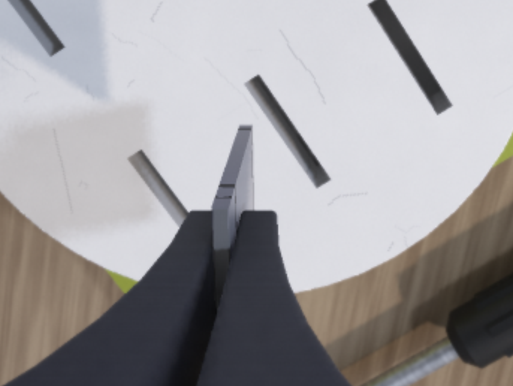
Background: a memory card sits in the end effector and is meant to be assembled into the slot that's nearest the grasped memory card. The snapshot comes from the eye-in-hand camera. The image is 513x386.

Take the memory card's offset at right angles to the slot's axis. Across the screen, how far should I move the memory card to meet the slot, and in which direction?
5 mm to the right
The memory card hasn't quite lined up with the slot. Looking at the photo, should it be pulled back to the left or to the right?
It should be pulled back to the right.
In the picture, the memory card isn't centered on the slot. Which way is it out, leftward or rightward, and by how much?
Leftward, 5 mm
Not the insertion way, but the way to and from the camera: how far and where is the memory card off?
3 mm too far from the camera
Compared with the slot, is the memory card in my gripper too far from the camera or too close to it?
It's too far from the camera.
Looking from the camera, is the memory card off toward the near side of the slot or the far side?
Far side
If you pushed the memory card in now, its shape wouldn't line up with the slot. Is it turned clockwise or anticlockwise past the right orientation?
It's turned clockwise past it.
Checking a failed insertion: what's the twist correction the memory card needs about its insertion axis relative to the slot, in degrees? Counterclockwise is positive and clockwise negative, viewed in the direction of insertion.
33°
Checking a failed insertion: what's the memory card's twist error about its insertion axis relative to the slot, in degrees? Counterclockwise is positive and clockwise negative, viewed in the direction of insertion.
-33°
